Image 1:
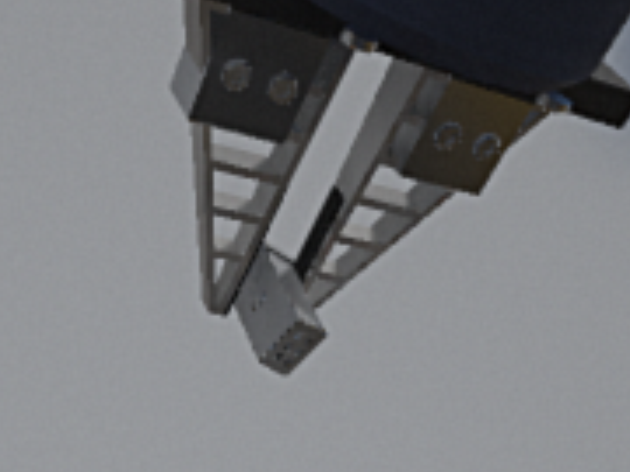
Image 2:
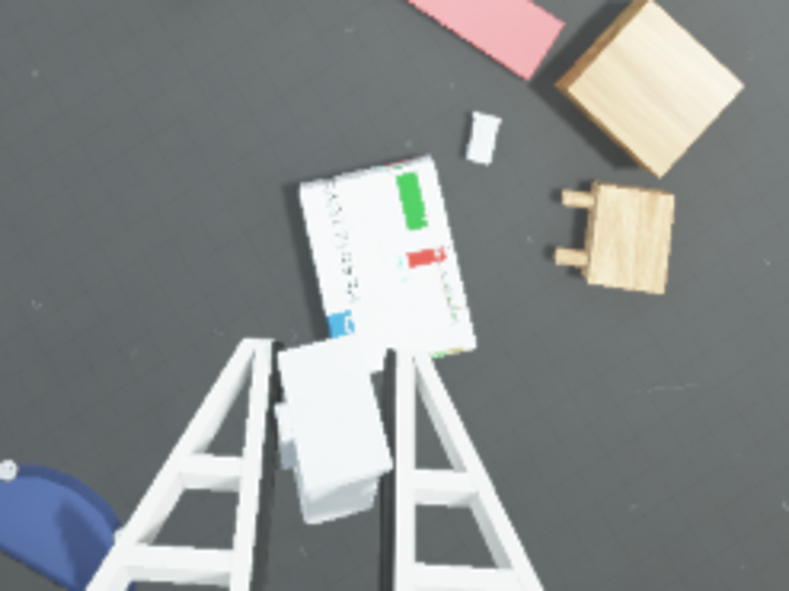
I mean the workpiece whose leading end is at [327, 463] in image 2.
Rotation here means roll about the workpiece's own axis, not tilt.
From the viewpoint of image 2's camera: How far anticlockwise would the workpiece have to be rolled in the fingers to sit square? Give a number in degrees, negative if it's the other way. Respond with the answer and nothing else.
-17
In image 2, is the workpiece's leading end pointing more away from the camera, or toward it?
Away
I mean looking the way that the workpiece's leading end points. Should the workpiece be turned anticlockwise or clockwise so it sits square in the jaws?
Clockwise
